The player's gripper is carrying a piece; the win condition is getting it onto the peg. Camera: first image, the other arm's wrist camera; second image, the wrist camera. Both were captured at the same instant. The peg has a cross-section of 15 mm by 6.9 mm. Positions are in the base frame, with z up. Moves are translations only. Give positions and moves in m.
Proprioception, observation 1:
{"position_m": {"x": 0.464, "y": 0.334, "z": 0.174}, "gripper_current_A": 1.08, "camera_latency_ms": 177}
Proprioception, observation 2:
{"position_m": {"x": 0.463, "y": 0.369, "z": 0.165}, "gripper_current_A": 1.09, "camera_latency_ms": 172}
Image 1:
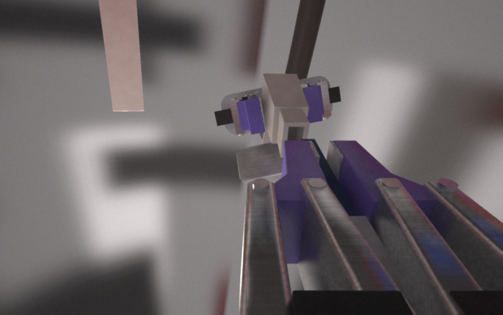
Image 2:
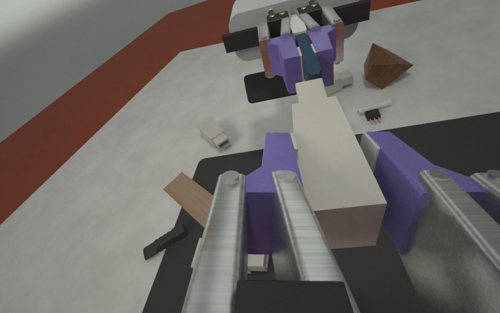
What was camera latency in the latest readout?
172 ms
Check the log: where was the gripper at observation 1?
{"x": 0.464, "y": 0.334, "z": 0.174}
